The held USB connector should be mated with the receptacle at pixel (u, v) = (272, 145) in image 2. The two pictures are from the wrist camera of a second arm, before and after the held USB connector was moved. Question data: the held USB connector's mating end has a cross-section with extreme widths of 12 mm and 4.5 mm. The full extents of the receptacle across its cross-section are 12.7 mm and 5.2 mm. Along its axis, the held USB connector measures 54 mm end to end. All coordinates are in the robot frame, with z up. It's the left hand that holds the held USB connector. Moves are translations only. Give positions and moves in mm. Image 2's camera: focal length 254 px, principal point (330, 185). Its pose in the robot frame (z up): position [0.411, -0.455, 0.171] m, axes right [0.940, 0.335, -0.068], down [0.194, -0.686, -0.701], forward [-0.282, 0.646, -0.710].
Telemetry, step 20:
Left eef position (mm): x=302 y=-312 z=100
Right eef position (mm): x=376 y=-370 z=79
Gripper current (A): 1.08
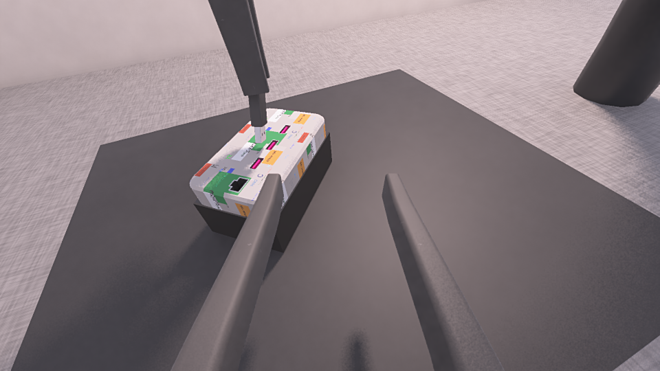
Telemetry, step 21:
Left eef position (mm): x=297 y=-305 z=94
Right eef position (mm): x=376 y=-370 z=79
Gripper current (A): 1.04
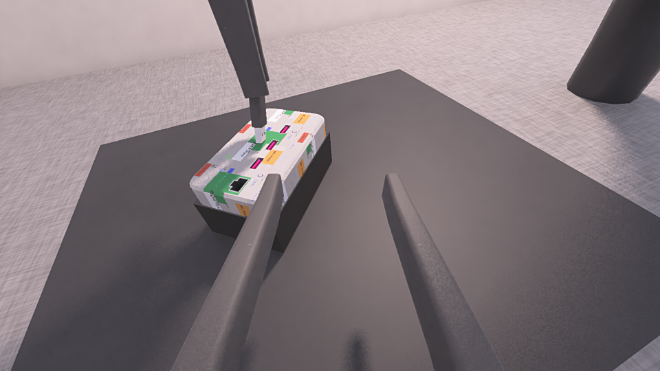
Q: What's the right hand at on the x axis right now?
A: 376
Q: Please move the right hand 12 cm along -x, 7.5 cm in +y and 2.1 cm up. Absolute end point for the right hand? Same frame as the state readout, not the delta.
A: x=256 y=-295 z=100
